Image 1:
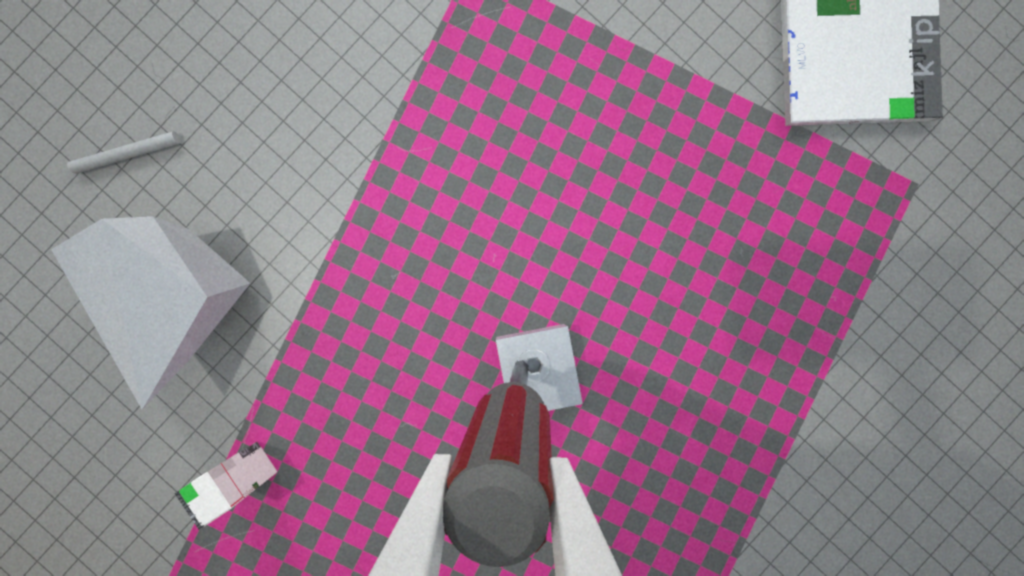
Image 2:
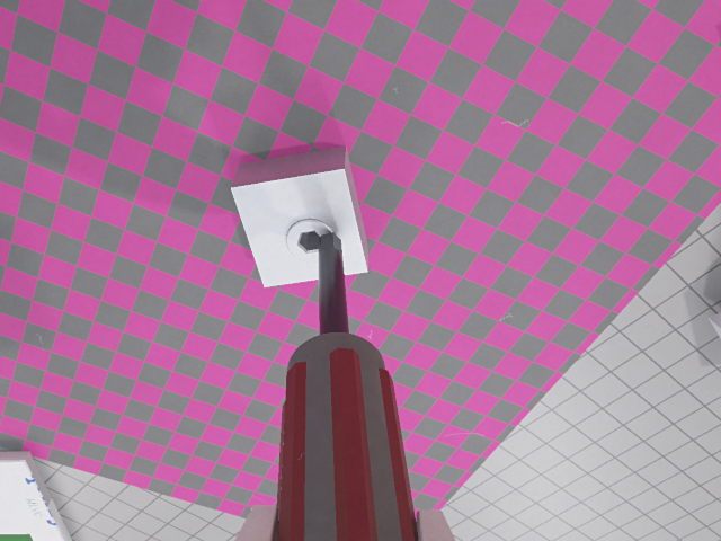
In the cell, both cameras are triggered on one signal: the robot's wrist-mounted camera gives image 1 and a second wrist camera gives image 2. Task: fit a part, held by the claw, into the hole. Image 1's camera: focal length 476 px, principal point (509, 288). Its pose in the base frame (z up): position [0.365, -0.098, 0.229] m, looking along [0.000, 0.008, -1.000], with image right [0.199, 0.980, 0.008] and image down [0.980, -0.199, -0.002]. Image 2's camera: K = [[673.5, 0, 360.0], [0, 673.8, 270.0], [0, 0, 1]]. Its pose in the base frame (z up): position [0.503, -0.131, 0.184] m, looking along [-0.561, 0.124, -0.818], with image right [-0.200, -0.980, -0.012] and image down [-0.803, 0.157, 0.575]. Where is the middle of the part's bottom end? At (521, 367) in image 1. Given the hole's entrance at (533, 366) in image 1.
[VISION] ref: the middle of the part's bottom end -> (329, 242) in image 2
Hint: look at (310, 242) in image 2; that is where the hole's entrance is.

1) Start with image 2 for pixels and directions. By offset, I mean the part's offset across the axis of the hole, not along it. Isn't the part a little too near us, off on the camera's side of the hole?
Yes
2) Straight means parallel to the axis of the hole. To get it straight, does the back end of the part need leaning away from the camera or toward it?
Away from the camera
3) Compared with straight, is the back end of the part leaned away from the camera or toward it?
Toward the camera
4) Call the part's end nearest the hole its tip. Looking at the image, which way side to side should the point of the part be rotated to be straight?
Right
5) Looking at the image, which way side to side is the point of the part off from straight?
Left
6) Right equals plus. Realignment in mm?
-5.5 mm
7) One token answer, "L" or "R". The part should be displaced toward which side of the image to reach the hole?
L
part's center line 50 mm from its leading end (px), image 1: (514, 403)
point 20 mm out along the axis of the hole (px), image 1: (536, 373)
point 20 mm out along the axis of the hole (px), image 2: (305, 282)
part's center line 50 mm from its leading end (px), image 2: (334, 342)
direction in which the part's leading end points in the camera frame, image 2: [-0.06, -0.50, 0.86]
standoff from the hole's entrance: 0.5 mm
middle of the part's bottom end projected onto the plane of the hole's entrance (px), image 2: (329, 241)
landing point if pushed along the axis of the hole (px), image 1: (521, 366)
